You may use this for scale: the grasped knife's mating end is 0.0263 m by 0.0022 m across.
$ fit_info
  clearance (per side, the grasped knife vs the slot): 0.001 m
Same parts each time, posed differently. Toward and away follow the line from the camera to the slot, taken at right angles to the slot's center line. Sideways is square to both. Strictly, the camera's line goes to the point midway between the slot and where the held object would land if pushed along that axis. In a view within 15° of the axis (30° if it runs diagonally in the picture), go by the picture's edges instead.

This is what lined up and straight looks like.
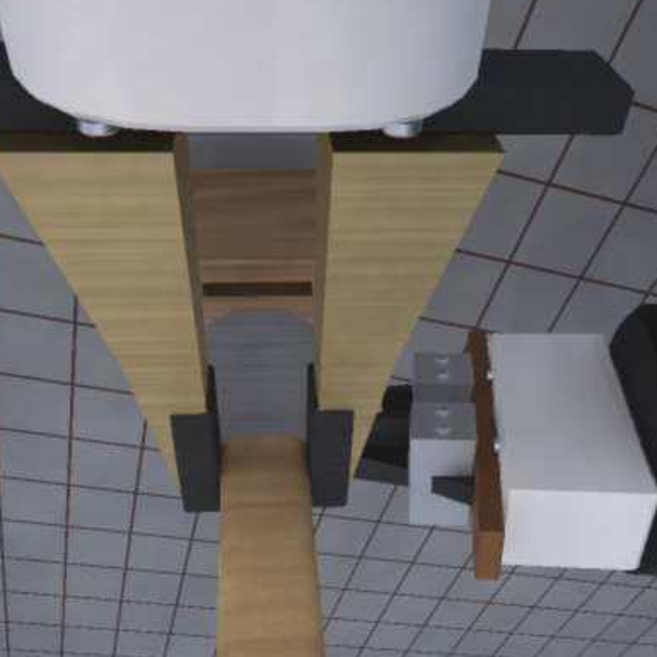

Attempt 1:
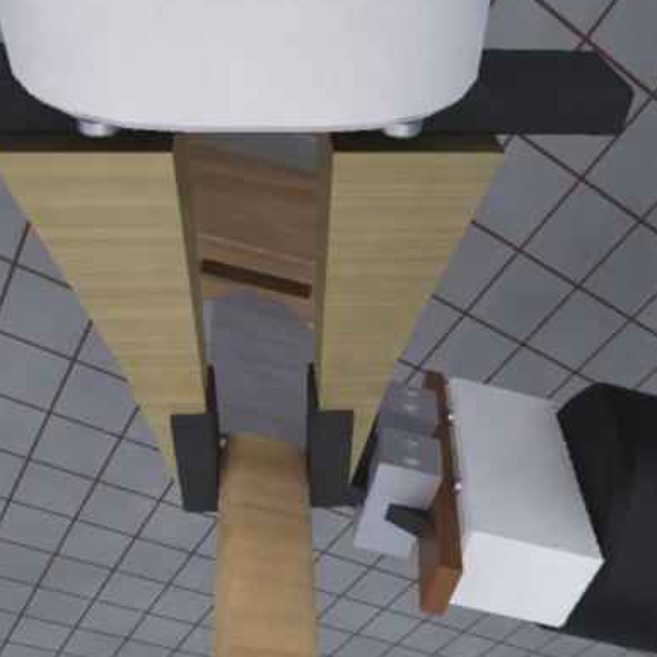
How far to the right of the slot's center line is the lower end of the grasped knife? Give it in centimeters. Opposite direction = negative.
0.14

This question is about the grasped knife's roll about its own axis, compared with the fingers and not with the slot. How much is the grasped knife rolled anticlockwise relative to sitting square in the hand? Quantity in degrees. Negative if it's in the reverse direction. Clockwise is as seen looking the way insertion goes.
-22

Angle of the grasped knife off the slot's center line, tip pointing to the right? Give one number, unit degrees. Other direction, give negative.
1

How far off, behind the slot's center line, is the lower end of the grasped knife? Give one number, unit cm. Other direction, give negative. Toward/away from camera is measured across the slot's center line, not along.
0.21
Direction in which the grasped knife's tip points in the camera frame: [-0.06, -0.77, 0.63]

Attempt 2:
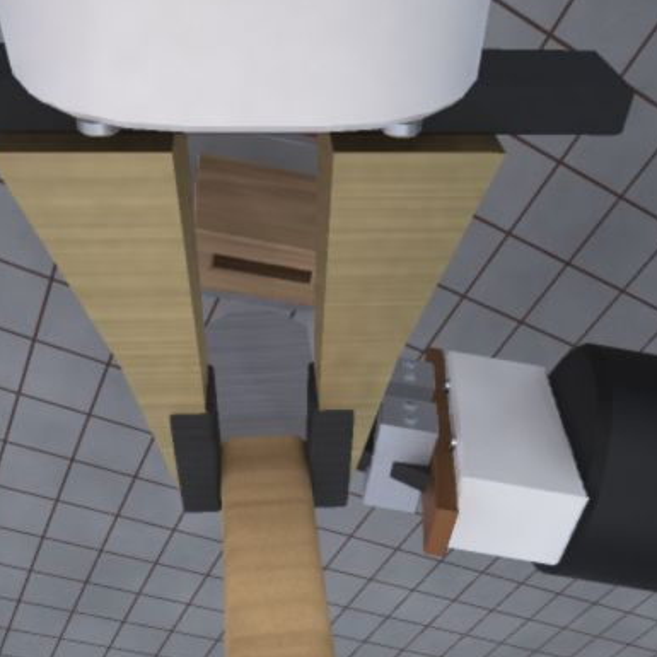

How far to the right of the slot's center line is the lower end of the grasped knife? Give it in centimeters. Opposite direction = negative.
-0.35

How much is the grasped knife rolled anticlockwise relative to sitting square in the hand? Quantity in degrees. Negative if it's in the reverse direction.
0

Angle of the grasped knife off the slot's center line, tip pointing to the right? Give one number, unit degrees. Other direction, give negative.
-2

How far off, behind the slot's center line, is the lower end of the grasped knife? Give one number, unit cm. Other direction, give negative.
-0.41
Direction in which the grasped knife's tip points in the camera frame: [-0.12, -0.71, 0.69]

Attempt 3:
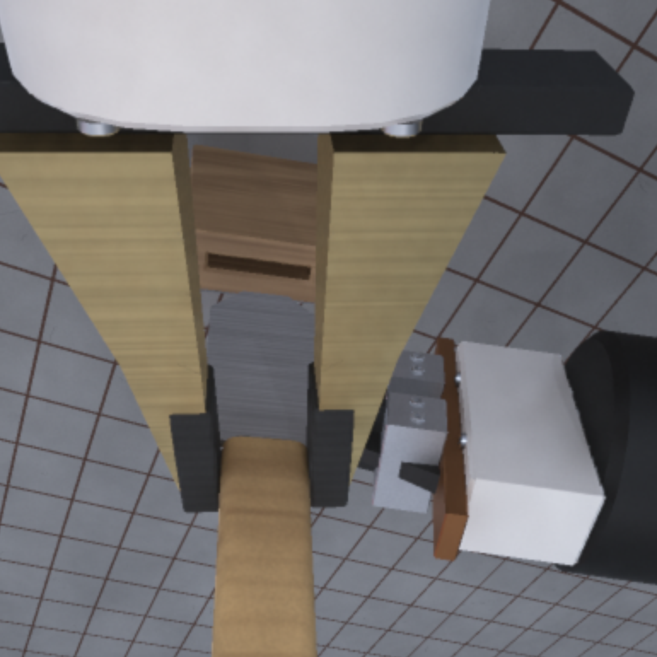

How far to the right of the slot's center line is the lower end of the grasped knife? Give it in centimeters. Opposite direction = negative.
0.11

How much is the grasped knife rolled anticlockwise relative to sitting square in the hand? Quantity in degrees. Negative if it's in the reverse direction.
-8

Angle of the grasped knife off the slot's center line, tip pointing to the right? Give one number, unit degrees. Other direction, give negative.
2

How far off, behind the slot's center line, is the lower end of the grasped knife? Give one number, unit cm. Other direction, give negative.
-0.59
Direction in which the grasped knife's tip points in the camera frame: [-0.05, -0.78, 0.62]

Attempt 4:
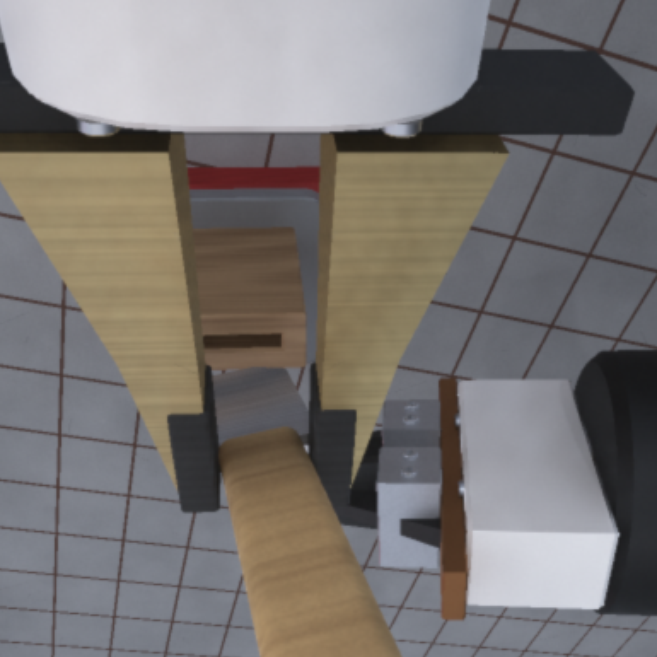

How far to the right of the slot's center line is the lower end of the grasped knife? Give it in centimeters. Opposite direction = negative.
0.12

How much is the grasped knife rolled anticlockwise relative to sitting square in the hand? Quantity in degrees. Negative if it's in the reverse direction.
9

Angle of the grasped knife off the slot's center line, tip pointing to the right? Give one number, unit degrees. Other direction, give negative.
-6

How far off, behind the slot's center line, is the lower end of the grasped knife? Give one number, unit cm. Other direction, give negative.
0.49
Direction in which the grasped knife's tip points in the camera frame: [-0.22, -0.45, 0.87]

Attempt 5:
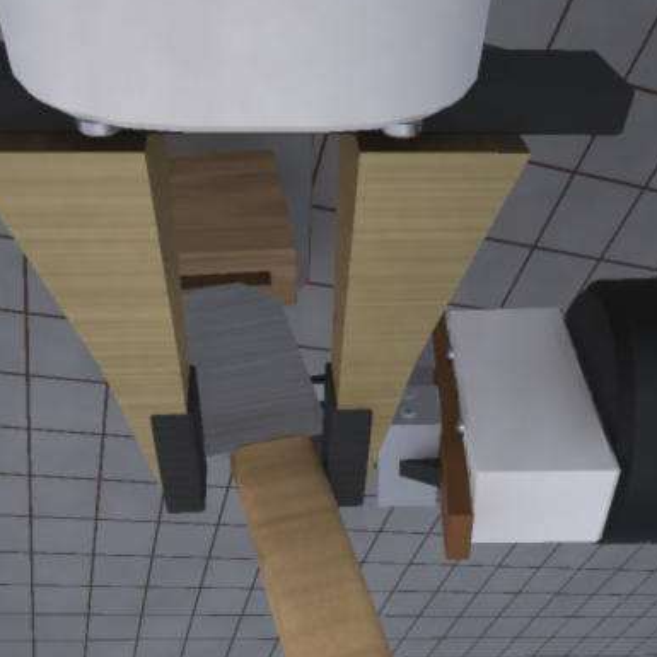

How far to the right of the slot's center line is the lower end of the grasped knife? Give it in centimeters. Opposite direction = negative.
-0.01

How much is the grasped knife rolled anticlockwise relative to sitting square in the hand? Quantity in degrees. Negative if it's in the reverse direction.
-1

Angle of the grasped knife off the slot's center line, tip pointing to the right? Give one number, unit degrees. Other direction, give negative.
-8

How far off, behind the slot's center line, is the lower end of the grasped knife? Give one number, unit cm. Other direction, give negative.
-0.66
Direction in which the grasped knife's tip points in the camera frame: [-0.29, -0.80, 0.53]

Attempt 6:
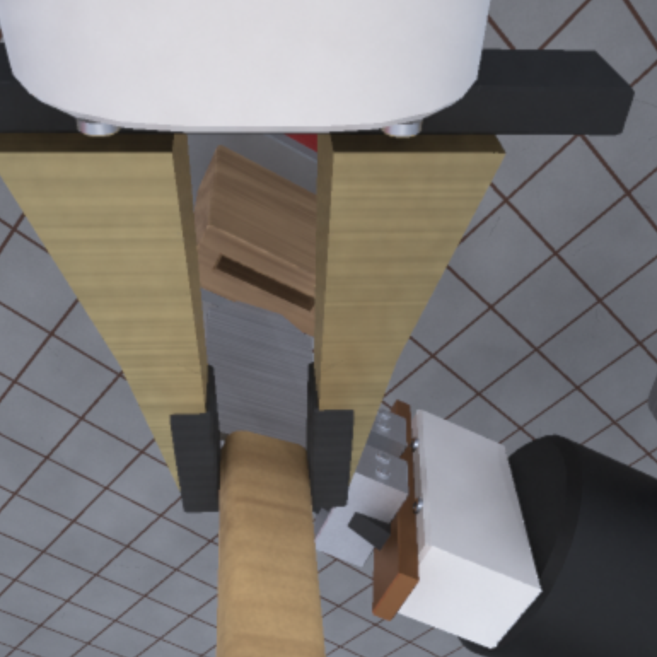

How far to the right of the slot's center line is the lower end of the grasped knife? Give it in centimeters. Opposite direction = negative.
-0.21

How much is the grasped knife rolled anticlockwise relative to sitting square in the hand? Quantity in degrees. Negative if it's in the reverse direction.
-21

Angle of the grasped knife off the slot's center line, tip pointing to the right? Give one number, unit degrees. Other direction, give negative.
-2

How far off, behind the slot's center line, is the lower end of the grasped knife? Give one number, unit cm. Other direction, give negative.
-0.16
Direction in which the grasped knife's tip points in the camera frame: [-0.08, -0.73, 0.68]

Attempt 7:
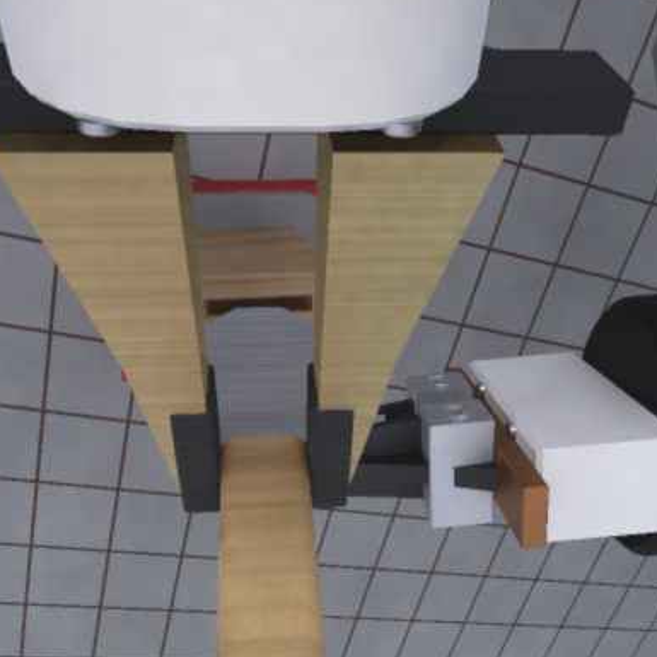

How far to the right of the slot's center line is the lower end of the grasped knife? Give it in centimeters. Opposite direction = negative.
-0.08

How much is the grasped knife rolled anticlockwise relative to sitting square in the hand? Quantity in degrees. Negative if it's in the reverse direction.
0

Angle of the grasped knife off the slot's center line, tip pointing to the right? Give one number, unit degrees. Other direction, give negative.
14

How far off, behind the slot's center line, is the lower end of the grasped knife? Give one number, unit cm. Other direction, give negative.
-0.33
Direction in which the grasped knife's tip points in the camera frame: [-0.08, -0.73, 0.68]
